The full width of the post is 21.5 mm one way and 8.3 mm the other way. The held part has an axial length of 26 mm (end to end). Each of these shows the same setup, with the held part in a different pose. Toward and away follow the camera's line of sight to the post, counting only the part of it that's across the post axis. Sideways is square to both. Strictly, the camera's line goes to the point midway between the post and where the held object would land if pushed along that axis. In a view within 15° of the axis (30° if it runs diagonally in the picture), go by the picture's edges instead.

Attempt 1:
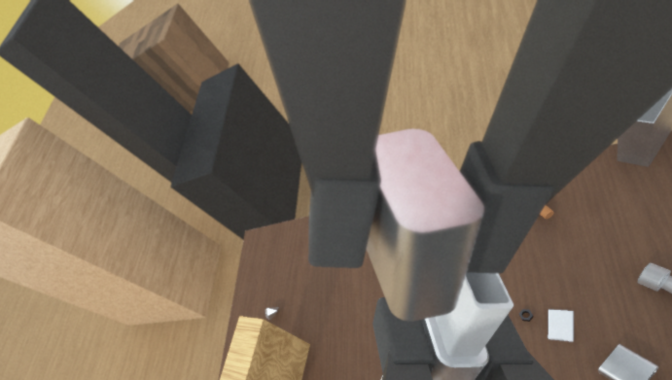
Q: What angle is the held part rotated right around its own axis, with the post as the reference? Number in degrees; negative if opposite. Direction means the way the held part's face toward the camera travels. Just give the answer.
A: 6
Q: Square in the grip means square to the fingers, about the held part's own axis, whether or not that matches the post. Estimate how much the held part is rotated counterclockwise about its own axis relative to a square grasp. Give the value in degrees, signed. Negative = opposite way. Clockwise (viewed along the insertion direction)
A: 11
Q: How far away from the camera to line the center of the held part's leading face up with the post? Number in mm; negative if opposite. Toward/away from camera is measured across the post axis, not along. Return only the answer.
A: 12.7
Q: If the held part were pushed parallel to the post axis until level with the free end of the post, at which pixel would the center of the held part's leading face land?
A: [401, 280]

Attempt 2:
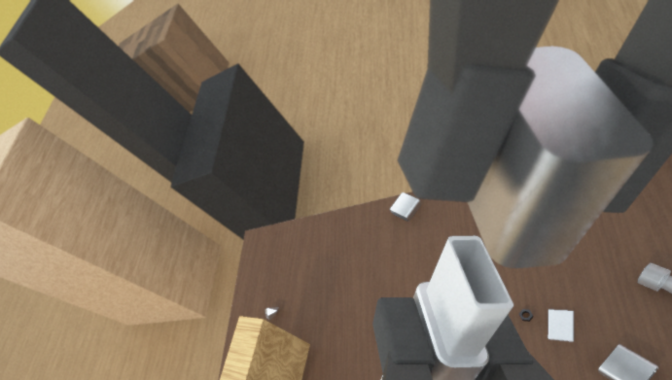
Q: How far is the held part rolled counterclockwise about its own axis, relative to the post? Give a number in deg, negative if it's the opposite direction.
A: 0
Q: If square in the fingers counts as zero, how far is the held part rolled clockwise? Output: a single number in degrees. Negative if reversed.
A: -1
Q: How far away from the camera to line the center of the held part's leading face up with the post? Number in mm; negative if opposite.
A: 2.0
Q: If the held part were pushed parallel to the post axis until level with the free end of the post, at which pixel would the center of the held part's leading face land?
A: [472, 273]

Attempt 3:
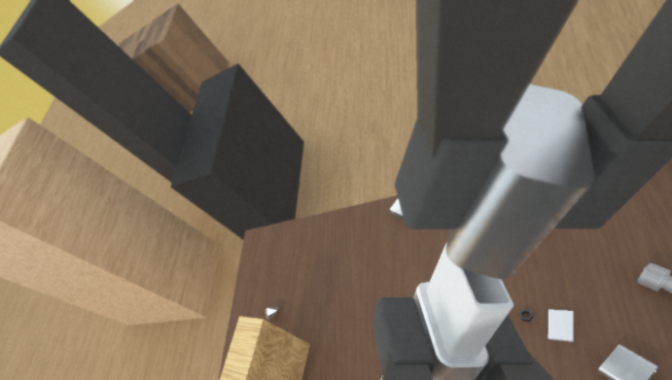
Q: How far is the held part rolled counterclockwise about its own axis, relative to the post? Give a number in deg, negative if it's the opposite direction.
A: -21
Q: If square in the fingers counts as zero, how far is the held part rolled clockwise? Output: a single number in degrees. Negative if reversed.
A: 21
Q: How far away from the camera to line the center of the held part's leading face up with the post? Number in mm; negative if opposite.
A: -1.0
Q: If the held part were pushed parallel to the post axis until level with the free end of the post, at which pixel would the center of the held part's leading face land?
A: [464, 259]

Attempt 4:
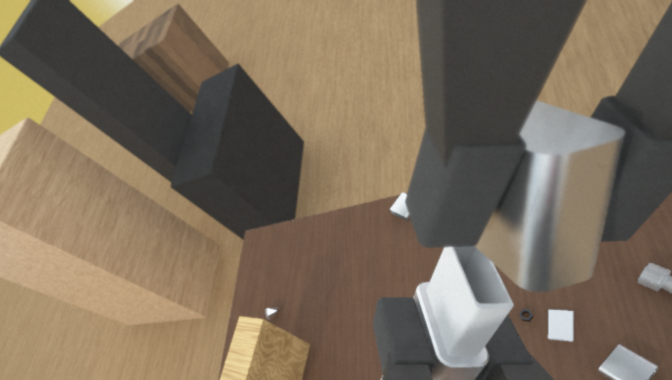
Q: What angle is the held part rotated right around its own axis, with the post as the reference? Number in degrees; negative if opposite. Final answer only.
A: 9
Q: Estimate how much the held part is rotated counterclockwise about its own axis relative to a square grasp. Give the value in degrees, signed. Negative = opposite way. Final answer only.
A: 8
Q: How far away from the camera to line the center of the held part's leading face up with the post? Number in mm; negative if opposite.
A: 3.9
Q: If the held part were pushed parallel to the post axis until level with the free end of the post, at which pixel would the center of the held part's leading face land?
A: [490, 289]
